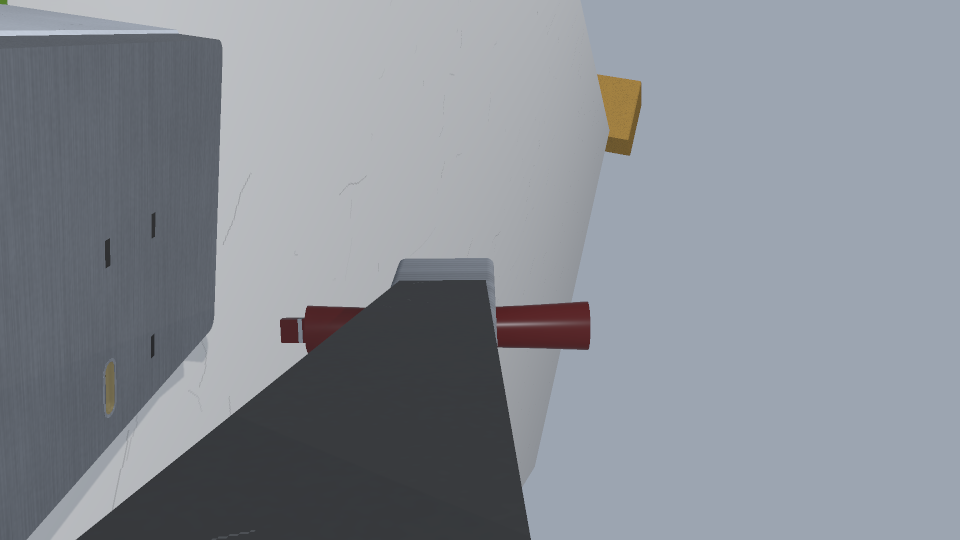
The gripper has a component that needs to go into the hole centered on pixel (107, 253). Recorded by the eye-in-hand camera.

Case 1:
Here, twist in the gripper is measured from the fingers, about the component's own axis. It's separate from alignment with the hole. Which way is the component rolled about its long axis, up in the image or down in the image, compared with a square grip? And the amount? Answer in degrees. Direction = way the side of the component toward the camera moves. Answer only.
up, 9.4°

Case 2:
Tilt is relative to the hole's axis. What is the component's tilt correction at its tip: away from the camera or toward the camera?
The tip needs 3.3° toward the camera.

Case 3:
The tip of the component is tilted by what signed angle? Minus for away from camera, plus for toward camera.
-3.3°

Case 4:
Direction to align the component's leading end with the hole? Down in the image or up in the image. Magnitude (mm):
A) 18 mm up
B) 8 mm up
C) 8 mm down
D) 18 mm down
B

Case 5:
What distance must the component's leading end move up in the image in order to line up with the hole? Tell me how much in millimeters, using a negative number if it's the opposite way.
8

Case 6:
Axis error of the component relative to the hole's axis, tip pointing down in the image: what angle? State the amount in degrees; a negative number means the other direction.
8.3

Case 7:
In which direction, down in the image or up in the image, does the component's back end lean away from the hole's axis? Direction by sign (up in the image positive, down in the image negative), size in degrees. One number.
8.3

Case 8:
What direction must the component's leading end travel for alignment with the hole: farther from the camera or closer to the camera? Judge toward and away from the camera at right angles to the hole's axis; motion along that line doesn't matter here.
closer

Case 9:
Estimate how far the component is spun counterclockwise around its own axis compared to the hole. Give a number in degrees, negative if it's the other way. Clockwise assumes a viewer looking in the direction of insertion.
-9.4
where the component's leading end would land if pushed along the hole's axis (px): (140, 312)
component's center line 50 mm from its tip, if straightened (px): (575, 368)
